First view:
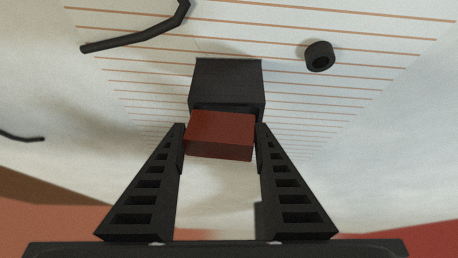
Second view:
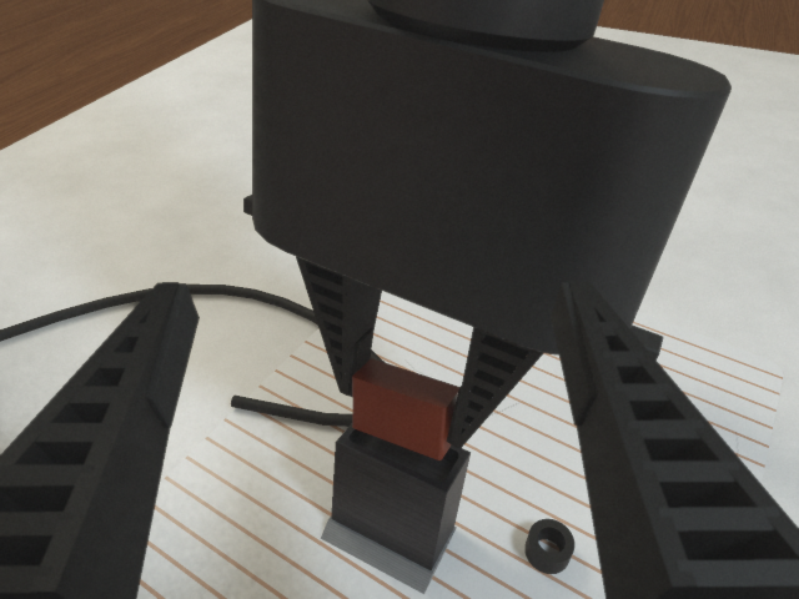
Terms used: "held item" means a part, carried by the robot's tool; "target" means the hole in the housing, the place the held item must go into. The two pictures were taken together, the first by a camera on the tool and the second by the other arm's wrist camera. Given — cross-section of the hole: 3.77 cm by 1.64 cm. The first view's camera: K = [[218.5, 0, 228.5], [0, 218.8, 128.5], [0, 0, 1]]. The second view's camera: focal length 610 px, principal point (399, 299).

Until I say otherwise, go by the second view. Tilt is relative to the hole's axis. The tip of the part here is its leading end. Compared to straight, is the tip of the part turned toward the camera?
Yes

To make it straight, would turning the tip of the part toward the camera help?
No

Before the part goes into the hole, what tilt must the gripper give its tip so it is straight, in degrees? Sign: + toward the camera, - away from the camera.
-5°

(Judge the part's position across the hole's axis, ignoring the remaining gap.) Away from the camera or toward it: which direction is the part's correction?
Toward the camera.

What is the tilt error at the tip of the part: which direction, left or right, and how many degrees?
Right, 4°

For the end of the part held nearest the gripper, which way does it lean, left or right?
left

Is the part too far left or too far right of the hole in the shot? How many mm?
Left, 1 mm

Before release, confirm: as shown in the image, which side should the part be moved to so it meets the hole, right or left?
Right
